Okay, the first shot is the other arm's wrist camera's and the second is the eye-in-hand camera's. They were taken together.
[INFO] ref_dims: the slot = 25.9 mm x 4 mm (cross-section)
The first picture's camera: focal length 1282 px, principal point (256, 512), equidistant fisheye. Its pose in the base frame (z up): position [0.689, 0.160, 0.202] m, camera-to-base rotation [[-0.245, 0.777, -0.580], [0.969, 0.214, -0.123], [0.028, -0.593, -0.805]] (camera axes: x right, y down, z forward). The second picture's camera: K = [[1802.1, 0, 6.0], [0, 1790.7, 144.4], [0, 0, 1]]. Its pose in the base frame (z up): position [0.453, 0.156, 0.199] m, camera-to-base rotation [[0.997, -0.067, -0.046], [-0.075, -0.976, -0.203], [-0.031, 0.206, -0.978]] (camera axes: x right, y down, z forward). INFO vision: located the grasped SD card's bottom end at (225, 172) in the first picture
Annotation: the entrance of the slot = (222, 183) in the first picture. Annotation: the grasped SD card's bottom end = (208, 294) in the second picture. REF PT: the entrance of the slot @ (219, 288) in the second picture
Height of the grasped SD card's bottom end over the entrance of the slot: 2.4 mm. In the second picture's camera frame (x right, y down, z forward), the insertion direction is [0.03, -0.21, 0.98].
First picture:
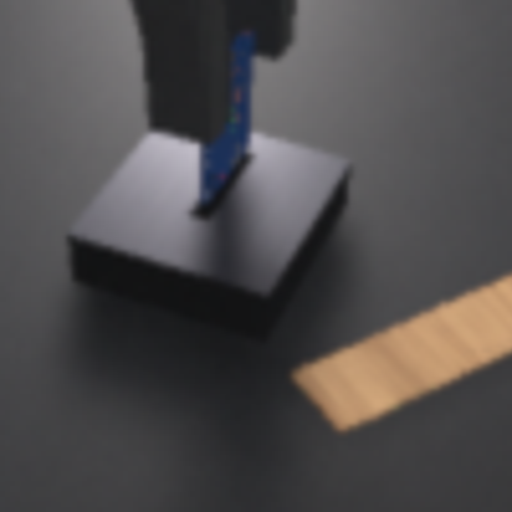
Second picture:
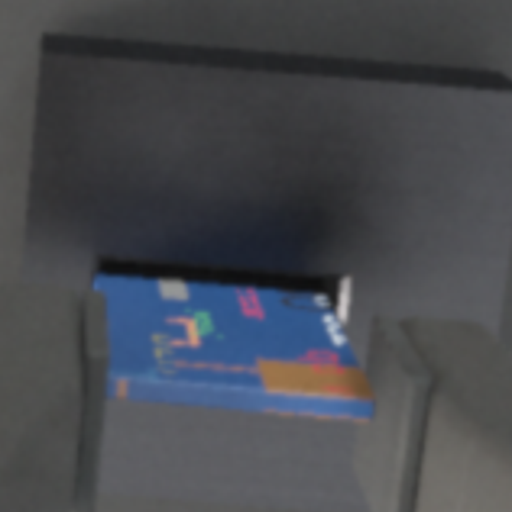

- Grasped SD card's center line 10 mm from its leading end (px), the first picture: (225, 138)
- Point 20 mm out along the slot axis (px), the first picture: (223, 113)
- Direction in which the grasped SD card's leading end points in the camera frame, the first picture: [-0.03, 0.59, 0.81]
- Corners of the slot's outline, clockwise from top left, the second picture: (99, 260), (343, 281), (339, 317), (95, 296)
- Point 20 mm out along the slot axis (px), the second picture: (237, 348)
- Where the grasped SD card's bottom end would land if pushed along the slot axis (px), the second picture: (206, 287)
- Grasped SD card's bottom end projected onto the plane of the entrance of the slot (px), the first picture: (225, 180)
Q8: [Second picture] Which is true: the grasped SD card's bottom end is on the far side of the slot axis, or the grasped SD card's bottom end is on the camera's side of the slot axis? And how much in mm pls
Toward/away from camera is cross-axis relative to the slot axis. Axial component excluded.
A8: 0.5 mm to the camera's side
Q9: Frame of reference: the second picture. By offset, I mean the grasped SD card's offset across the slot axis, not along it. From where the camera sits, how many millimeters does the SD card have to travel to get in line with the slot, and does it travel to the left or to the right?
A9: 1.2 mm, to the right
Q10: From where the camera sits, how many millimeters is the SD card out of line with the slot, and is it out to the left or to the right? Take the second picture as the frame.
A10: 1.2 mm, to the left
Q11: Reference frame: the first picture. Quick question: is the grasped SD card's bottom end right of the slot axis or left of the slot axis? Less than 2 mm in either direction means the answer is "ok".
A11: ok
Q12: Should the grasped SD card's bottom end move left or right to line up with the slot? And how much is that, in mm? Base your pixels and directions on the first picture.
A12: 0.5 mm left
